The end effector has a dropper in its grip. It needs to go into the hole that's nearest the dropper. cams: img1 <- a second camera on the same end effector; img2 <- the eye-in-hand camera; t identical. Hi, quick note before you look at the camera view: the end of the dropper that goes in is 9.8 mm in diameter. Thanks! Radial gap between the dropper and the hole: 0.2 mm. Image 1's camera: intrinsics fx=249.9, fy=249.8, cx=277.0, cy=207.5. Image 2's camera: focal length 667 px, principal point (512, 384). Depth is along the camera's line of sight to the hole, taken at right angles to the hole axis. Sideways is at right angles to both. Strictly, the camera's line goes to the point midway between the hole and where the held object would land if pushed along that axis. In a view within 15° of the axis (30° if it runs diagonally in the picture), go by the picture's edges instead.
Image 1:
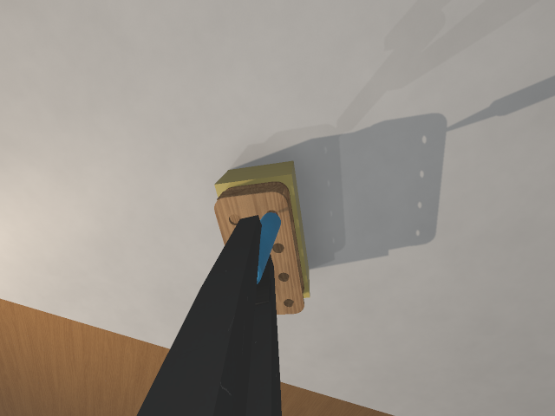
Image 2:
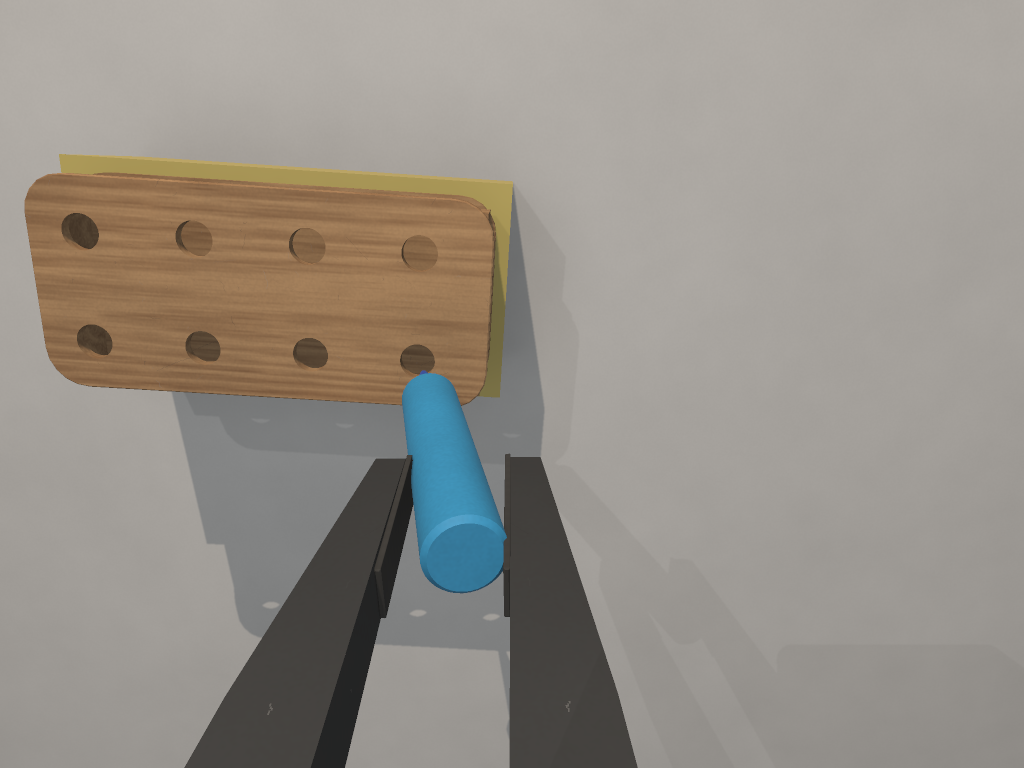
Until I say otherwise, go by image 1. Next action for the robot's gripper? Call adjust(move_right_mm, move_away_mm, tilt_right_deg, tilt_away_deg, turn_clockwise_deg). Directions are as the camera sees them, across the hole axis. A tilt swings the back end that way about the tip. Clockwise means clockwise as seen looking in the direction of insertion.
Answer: adjust(-2.1, 3.1, 4, 10, 0)
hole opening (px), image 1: (272, 215)
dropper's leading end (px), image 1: (275, 213)
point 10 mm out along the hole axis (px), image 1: (270, 221)
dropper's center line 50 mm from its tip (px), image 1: (264, 235)
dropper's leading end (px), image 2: (423, 373)
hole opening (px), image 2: (417, 361)
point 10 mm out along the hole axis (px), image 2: (412, 371)
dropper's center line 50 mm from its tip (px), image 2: (438, 439)
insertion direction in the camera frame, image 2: [0.00, -0.31, 0.95]
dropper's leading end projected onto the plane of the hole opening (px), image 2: (424, 371)
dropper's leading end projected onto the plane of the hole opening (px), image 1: (275, 213)
